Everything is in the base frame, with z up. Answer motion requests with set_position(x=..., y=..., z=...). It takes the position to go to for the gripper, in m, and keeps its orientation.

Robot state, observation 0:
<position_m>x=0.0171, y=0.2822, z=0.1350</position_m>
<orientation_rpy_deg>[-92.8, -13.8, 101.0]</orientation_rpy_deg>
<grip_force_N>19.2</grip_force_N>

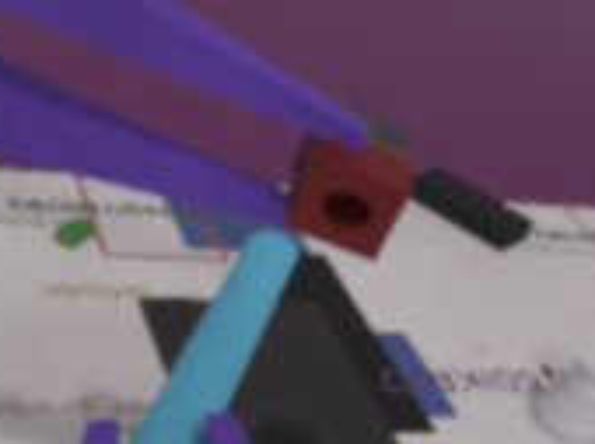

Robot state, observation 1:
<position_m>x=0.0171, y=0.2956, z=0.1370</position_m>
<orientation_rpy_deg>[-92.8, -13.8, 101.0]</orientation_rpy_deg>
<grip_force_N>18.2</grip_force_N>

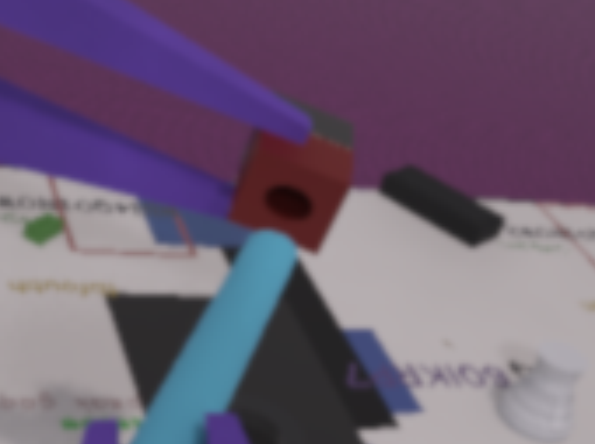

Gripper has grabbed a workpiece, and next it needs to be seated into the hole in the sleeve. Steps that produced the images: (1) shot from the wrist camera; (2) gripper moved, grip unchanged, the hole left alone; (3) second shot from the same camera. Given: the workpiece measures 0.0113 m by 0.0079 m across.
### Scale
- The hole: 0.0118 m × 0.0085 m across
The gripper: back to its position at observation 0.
set_position(x=0.0171, y=0.2822, z=0.1350)
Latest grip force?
18.2 N
